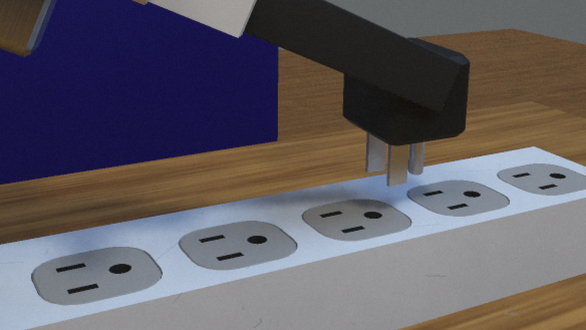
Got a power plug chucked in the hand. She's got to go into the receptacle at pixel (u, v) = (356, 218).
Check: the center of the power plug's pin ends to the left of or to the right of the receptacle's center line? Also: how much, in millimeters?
right, 12.7 mm
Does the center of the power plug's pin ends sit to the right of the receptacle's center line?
yes
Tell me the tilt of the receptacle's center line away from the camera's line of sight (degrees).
67.1°
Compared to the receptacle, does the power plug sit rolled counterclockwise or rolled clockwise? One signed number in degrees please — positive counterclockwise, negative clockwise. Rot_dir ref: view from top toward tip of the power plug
-2.4
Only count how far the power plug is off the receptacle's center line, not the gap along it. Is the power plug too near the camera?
No
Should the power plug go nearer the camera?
Yes
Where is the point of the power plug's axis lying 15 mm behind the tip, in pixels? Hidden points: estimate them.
(402, 130)
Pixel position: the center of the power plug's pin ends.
(399, 175)
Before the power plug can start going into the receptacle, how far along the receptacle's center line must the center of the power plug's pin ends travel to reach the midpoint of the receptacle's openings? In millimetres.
10.0 mm
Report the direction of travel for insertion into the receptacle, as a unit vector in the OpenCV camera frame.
[-0.02, 0.97, 0.23]
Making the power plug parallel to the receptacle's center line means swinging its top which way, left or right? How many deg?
left, 0.3°
